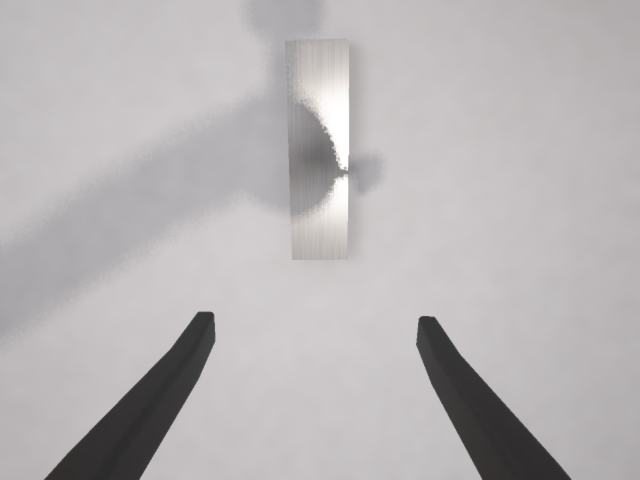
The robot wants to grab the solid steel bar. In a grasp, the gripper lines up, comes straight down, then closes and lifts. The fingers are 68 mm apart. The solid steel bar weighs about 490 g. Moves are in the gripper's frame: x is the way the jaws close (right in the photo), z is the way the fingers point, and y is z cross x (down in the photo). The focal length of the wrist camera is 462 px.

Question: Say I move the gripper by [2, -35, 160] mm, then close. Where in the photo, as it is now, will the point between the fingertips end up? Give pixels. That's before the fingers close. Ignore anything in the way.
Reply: [323, 160]

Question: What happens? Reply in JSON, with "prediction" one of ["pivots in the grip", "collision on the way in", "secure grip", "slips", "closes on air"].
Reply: {"prediction": "secure grip"}
